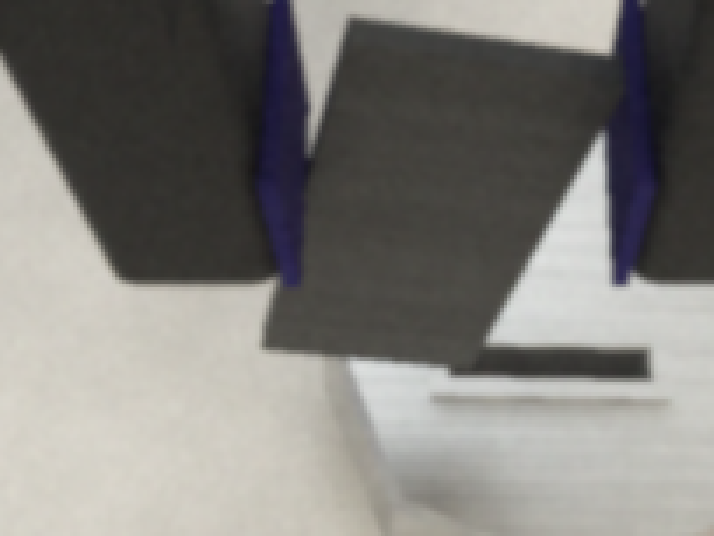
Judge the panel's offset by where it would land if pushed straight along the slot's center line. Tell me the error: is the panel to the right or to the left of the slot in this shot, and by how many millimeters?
To the left, 19 millimeters
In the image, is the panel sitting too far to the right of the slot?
No
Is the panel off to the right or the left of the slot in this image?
The left
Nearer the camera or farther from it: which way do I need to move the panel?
Farther from it.
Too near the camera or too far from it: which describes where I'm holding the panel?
Too near the camera.
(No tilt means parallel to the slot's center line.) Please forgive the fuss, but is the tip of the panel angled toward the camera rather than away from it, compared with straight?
Yes
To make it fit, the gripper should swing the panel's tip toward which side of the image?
Right
